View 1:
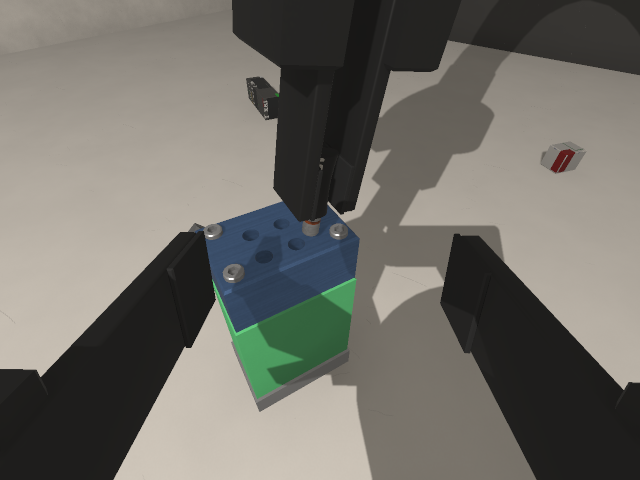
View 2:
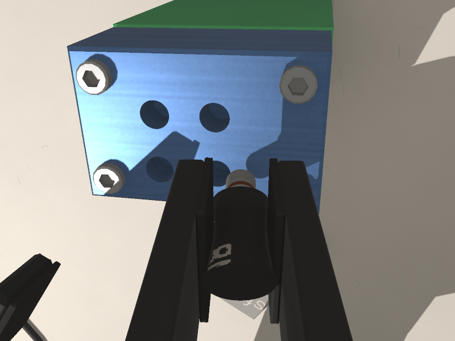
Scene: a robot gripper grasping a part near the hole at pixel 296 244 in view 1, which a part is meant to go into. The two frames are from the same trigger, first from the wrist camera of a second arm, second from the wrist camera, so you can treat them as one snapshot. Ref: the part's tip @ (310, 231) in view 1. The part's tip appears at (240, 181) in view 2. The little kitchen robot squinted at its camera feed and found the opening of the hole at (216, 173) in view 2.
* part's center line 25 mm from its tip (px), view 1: (320, 166)
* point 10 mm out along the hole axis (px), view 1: (295, 222)
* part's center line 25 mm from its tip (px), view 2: (239, 261)
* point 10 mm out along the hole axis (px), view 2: (204, 197)
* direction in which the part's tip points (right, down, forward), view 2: [0.03, -0.45, 0.90]
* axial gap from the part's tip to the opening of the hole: 3 mm
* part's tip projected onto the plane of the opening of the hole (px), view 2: (243, 174)
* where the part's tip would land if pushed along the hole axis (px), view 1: (310, 237)
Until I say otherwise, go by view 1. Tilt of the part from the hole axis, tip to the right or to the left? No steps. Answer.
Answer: left
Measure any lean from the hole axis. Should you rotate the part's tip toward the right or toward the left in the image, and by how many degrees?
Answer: Toward the right, 8.3°
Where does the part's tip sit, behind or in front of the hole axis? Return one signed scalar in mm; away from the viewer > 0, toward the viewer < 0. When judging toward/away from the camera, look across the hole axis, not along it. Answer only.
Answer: 3
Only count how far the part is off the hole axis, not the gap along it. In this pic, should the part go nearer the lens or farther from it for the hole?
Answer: Nearer
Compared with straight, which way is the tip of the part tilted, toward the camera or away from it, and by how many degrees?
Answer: Toward the camera, 4.0°
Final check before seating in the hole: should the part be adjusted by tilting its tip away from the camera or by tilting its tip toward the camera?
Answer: It should be adjusted by tilting its tip 4.0° away from the camera.
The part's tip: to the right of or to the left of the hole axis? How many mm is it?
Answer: right, 5 mm
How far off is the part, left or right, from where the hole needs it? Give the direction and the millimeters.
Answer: 5 mm right
